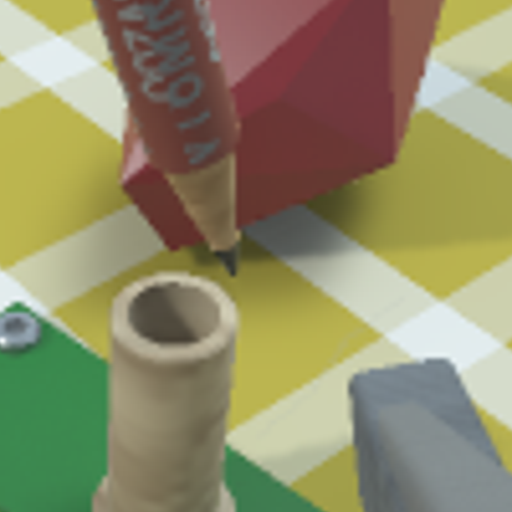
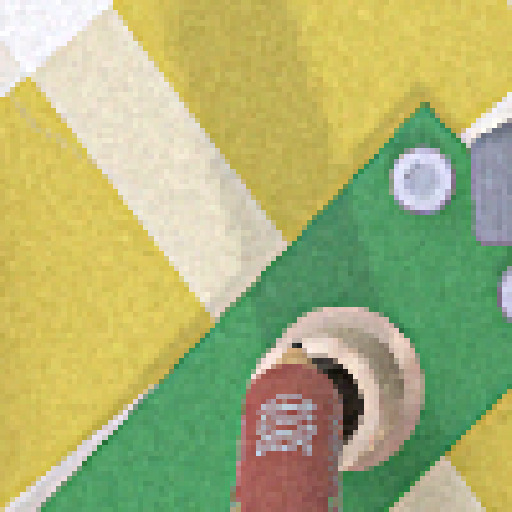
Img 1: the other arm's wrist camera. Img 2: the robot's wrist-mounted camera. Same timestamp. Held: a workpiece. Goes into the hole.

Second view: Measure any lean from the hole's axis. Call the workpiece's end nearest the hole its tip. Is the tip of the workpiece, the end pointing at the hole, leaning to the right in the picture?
No
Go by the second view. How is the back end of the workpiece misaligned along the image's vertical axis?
Tilted down
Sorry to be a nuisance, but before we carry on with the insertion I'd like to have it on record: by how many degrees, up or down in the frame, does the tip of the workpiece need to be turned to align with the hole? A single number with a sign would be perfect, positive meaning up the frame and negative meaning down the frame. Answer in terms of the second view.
-16.5°
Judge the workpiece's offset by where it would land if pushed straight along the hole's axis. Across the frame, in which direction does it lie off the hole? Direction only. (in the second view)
left
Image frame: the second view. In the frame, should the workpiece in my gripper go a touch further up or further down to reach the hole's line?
down
